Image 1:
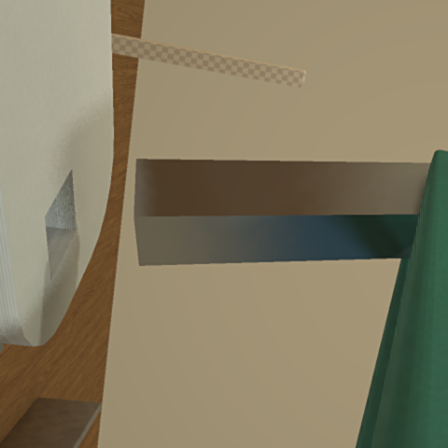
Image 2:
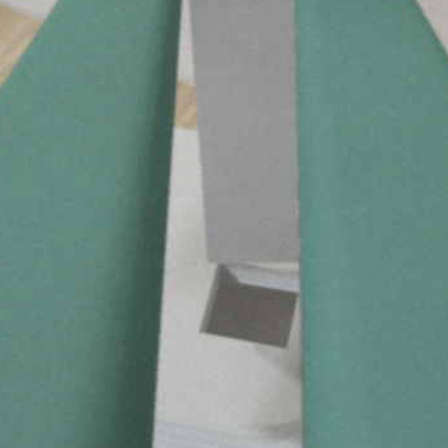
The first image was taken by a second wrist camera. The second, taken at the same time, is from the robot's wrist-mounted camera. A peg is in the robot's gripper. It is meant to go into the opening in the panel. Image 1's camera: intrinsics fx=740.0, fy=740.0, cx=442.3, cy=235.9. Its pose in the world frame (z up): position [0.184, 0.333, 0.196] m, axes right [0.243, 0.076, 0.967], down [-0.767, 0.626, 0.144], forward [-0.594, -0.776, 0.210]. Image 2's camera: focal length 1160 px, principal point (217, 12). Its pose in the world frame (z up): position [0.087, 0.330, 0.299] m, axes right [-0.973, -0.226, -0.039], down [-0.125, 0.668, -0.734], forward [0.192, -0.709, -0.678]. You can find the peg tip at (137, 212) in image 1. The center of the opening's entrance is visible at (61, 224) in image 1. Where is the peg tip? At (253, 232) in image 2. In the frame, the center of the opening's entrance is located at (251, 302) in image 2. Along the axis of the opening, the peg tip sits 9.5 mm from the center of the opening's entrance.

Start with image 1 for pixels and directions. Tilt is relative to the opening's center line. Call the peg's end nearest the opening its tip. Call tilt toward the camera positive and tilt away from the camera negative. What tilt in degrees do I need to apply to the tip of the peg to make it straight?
-6.4°

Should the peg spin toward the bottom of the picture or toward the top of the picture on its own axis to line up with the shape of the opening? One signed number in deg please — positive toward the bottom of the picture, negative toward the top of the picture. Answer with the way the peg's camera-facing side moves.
-11.1

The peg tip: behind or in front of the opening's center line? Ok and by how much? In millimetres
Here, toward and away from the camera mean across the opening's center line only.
3.2 mm behind

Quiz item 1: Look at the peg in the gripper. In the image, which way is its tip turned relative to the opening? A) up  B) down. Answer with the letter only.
B

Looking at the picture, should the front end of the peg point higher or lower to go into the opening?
higher

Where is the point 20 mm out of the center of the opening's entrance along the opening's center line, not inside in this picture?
(202, 243)

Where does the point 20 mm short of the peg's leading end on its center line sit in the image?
(270, 211)

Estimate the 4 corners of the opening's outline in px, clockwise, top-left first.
(72, 168), (76, 230), (50, 281), (44, 217)

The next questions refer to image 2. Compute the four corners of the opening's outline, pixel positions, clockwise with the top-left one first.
(218, 259), (302, 273), (287, 348), (198, 332)

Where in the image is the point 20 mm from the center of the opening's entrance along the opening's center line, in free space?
(248, 210)

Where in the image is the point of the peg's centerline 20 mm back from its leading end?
(248, 109)

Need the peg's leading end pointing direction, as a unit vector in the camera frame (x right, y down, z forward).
[0.05, 0.85, 0.52]

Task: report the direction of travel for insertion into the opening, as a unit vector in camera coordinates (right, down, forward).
[0.04, 0.73, 0.68]

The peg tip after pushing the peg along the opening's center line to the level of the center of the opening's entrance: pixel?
(254, 274)

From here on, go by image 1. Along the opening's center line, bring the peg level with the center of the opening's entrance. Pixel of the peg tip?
(71, 203)
